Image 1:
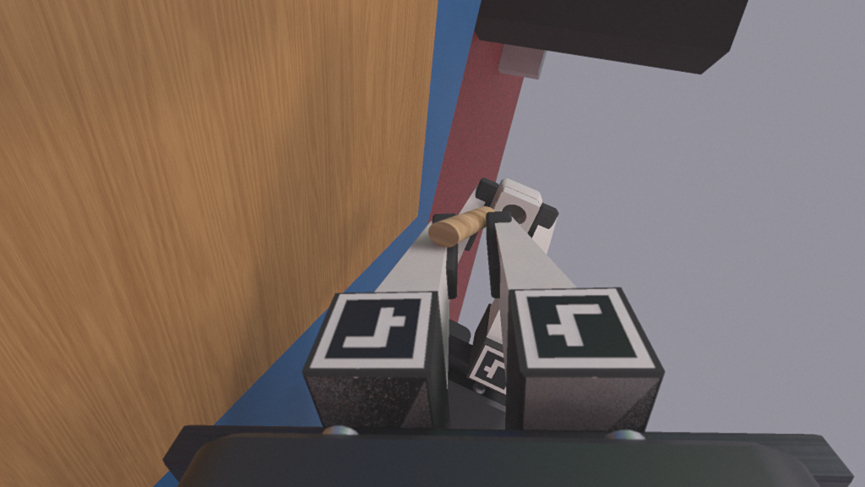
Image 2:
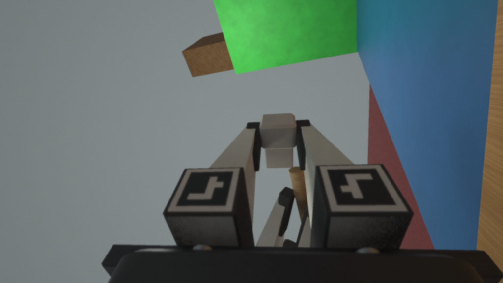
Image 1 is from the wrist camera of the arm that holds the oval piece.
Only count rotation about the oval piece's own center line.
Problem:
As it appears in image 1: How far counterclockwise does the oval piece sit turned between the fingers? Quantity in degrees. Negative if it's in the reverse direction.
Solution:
-19.9
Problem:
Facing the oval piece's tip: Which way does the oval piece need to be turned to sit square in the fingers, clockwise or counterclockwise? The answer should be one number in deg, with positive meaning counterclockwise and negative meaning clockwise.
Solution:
-19.9
